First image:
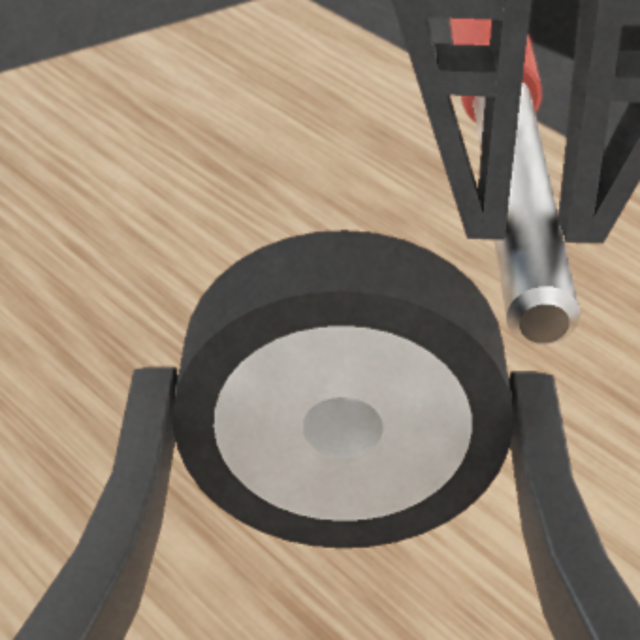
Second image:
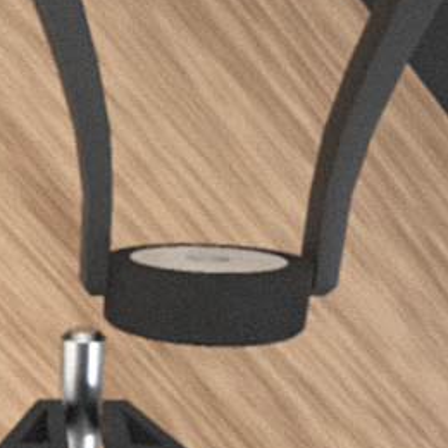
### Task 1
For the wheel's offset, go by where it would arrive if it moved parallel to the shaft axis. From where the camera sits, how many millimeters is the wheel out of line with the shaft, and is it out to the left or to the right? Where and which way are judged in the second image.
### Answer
21.8 mm, to the right
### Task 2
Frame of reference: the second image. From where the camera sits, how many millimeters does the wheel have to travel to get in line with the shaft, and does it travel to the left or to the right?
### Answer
21.8 mm, to the left
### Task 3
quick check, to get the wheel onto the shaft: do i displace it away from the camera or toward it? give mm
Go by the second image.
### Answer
toward the camera, 9.9 mm
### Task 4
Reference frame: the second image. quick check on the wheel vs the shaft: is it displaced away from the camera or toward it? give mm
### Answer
away from the camera, 9.9 mm
